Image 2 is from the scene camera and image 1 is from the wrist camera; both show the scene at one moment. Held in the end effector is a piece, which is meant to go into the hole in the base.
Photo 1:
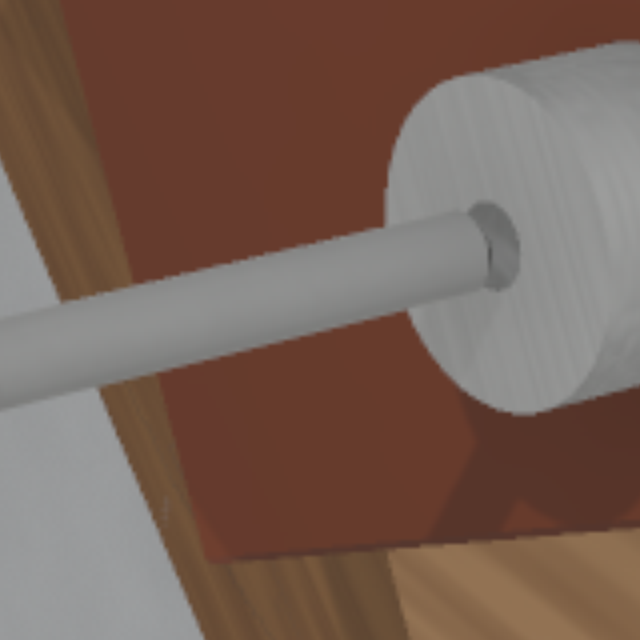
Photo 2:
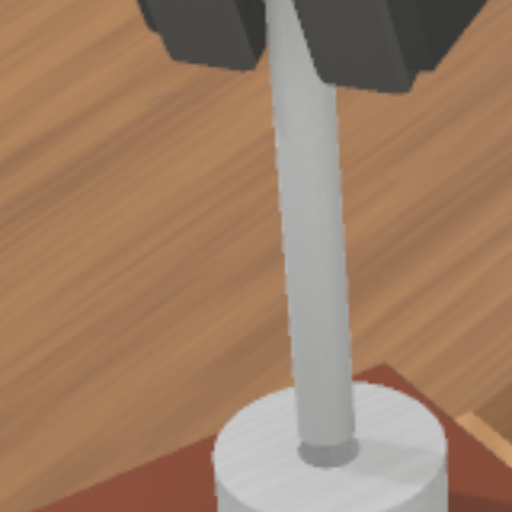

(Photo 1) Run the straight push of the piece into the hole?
Yes. It's lined up and straight, so push it straight in.
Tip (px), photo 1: (473, 249)
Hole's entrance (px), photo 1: (490, 246)
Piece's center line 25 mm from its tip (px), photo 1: (32, 356)
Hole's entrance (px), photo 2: (329, 449)
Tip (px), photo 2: (327, 437)
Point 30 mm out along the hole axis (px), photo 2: (304, 96)
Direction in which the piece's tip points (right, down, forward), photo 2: [0.09, 0.74, 0.66]
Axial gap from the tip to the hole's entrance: 1.1 mm
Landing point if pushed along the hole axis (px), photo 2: (327, 449)
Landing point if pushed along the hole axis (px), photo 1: (491, 244)
